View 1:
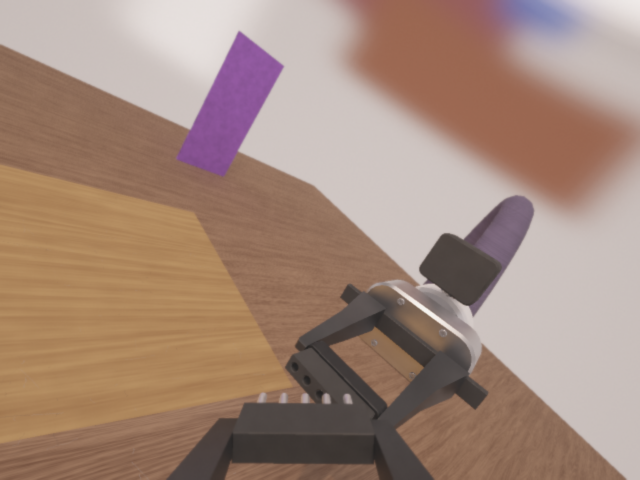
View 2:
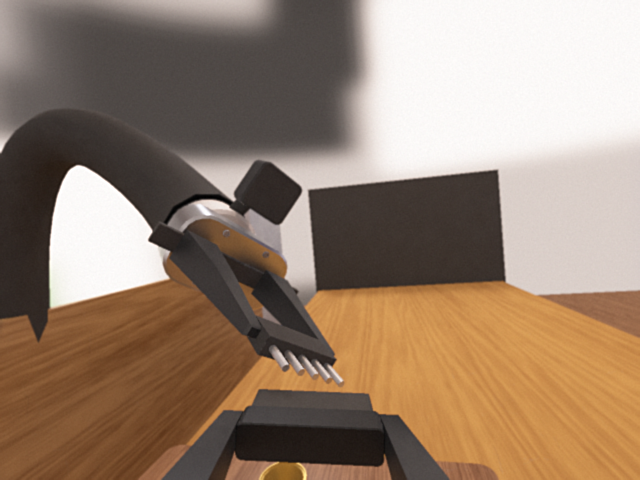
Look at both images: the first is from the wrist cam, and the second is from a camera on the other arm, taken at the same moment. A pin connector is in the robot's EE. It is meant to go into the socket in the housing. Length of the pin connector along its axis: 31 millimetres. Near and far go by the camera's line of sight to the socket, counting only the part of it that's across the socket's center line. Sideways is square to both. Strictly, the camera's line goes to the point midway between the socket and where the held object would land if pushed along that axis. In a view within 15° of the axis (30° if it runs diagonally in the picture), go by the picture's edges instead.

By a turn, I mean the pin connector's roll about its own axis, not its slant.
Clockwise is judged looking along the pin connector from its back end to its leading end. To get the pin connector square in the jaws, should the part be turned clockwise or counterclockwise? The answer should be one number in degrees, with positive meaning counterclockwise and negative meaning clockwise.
0
